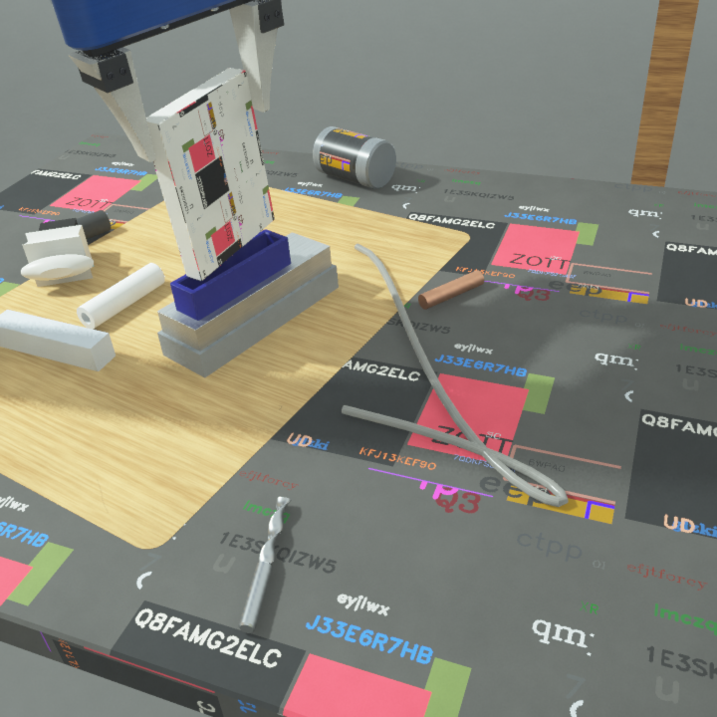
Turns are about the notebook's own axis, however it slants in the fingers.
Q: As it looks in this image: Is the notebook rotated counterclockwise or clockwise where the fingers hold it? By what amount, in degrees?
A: counterclockwise, 15 degrees
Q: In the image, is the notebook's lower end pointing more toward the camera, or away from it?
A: away
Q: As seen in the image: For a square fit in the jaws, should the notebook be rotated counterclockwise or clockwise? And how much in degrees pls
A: clockwise, 15 degrees
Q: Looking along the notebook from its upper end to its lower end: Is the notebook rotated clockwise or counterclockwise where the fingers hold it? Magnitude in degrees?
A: counterclockwise, 15 degrees
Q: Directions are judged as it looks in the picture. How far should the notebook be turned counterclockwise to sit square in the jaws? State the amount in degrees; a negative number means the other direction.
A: -15
